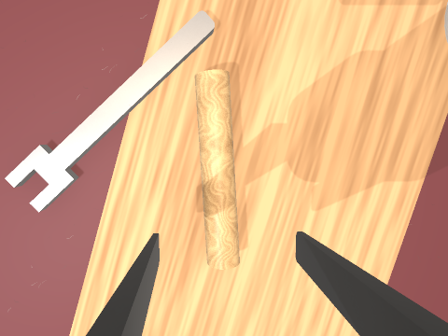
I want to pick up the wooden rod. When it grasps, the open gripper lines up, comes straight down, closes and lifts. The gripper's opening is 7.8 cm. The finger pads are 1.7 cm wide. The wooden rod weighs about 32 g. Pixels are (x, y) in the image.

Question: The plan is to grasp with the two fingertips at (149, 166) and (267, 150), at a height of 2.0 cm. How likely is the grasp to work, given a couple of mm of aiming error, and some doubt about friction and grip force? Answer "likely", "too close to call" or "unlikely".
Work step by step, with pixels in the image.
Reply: Way in: clear.
The fingers overlap it by 0.3 cm from their tips.
They meet a corner or a slope.
That's too steep for friction to hold.
Answer: unlikely
